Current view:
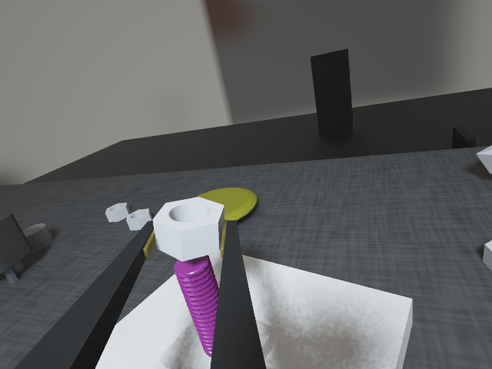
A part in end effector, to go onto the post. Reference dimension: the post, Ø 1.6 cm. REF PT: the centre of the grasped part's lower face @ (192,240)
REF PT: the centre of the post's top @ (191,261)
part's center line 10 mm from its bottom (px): (190,219)
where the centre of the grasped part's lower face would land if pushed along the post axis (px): (198,257)
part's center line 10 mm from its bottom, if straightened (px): (185,220)
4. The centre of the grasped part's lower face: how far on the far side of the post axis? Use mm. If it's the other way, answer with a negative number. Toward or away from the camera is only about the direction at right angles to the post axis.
1.4
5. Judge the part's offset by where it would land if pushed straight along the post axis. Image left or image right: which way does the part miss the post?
Image right
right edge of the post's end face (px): (207,255)
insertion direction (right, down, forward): [0.21, 0.90, 0.38]
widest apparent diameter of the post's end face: 35 px
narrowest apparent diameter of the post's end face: 19 px
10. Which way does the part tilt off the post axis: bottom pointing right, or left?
left
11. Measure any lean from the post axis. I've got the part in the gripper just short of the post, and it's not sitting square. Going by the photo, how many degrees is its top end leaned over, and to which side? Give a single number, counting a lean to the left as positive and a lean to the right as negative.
-11°
